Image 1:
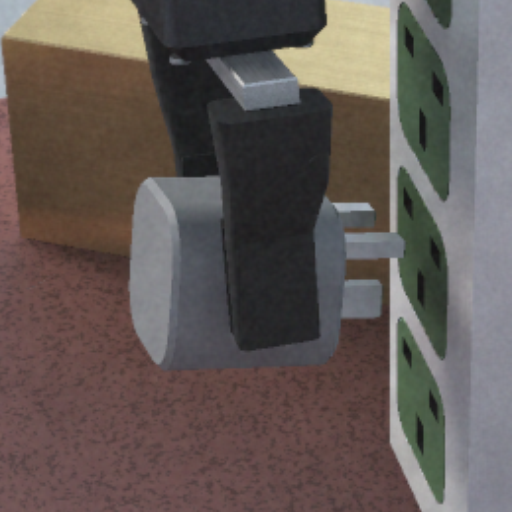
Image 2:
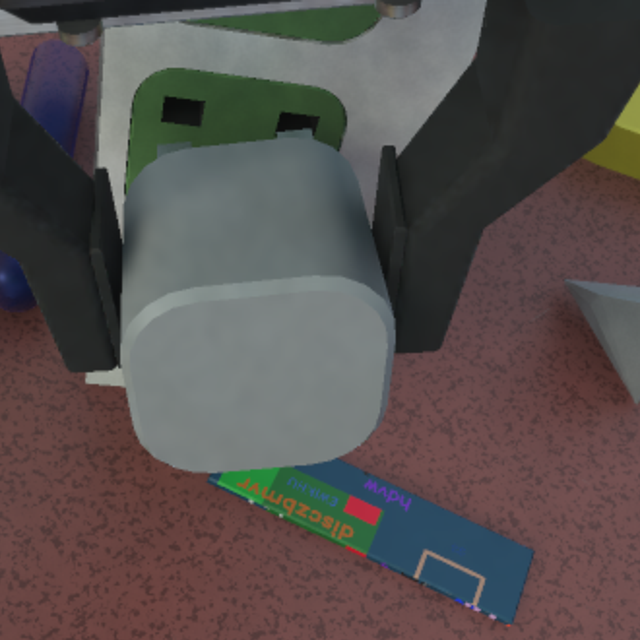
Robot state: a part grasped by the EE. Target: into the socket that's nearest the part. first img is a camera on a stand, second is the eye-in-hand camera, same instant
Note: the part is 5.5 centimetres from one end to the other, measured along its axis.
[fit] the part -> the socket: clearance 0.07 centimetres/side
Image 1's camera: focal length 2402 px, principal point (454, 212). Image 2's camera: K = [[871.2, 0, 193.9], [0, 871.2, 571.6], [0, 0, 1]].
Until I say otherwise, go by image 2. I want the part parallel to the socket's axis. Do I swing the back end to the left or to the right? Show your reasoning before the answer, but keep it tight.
Tip at (236, 193)
50 mm back along its center line: (256, 368)
If it were straight, that would be at (244, 403)
The difference has a component of 13.1 px to the right
At about 6.08 px/mm, that's 13.1 / 6.08 = 2.2 mm
Its back end leans asin(2.2 / 50) = 3° that way, so its tip points to the left
So: left
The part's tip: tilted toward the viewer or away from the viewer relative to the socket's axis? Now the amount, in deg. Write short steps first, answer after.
If it were straight, the part would be seen about 41° from end-on
It's seen about 31° from end-on
Its back end leans 41 - 31 = 10° toward the viewer, so its tip points away from the viewer
So: away, 10°
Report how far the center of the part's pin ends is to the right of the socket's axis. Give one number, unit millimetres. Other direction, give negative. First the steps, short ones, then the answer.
Tip at (236, 193), socket at (231, 161)
Gap along the axis ≈ 9.5 mm
Pushed straight in, it lands at (235, 159)
Its miss has a component of 4.3 px to the right
Scale that way ≈ 5.03 px/mm
Offset = 4.3 / 5.03 = 0.9 mm
So: 0.9
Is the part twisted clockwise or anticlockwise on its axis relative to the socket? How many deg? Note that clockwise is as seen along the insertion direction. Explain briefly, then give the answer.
Across its tip, its midline runs from (164, 201) to (309, 186)
Matched to the socket, that would run from (164, 185) to (307, 201)
So it's rolled about 13° anticlockwise
So: anticlockwise, 13°
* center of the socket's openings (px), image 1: (421, 262)
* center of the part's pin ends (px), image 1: (383, 268)
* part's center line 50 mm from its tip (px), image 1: (173, 272)
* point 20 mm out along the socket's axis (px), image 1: (339, 275)
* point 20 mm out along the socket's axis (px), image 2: (233, 235)
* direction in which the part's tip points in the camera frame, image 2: [-0.04, -0.81, 0.58]
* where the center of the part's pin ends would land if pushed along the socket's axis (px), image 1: (422, 261)
